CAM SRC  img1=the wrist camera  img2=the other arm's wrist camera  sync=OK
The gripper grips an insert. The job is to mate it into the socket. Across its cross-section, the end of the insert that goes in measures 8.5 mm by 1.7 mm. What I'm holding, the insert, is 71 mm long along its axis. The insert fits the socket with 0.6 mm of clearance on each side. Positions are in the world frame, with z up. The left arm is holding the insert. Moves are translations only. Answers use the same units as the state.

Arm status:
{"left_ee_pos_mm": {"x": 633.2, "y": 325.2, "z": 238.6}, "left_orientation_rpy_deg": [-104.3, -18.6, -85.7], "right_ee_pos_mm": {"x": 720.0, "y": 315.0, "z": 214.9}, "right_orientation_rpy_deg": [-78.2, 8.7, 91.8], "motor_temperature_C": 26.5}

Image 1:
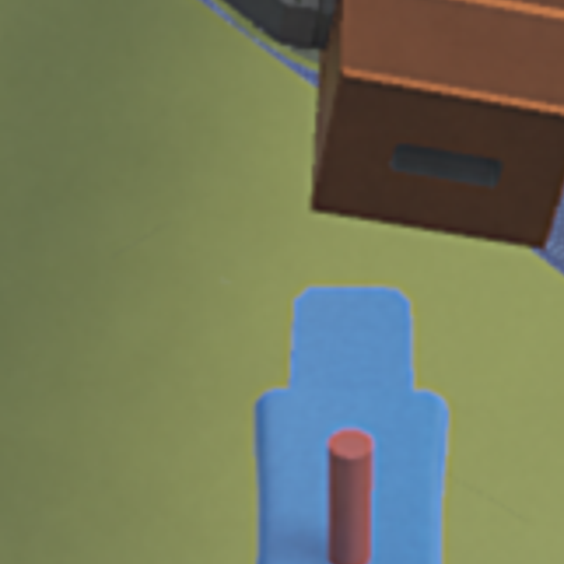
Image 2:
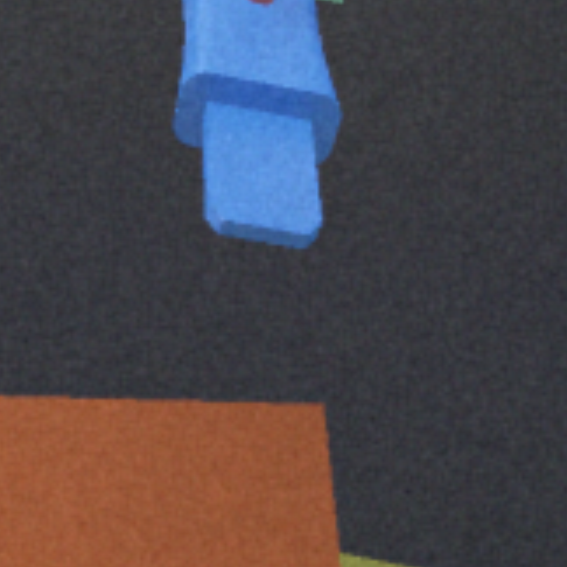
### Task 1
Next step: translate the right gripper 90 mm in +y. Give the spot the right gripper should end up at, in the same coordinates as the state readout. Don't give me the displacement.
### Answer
{"x": 720.0, "y": 405.0, "z": 214.9}
